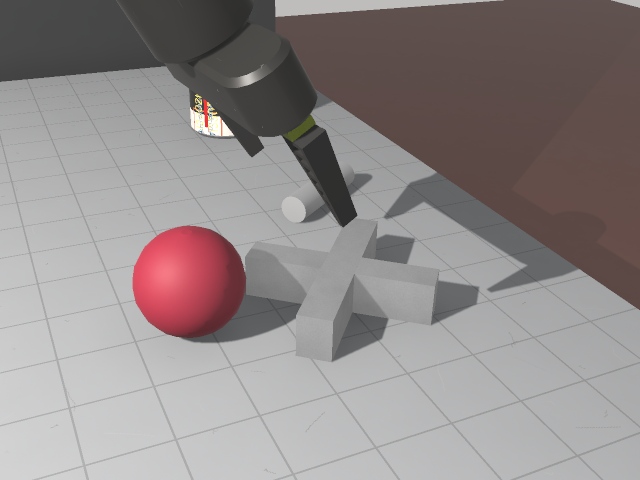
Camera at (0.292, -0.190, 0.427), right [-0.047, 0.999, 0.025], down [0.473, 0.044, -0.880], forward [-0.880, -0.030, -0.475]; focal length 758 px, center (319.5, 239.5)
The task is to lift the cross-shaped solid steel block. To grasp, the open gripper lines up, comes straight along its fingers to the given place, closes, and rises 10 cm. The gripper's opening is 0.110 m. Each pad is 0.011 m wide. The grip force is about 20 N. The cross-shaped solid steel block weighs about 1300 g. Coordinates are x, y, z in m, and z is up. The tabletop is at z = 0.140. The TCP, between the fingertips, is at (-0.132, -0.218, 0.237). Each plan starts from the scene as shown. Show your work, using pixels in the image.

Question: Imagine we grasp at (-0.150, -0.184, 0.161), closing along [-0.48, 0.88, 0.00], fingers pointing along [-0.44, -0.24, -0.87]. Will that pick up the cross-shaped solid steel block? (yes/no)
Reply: Open fingertips: (274, 293) and (418, 259)
Their height above the table: 0.021 m
Way in: clear.
The fingers overlap it by 0.014 m from their tips.
They meet a corner or a slope.
That's too steep for friction to hold.
Answer: no

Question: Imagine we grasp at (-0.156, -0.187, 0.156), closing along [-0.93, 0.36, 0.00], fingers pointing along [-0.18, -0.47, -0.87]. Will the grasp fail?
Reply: Open fingertips: (311, 318) and (372, 243)
Their height above the table: 0.016 m
Way in: a finger hits the cross-shaped solid steel block at (330, 307).
Answer: Yes
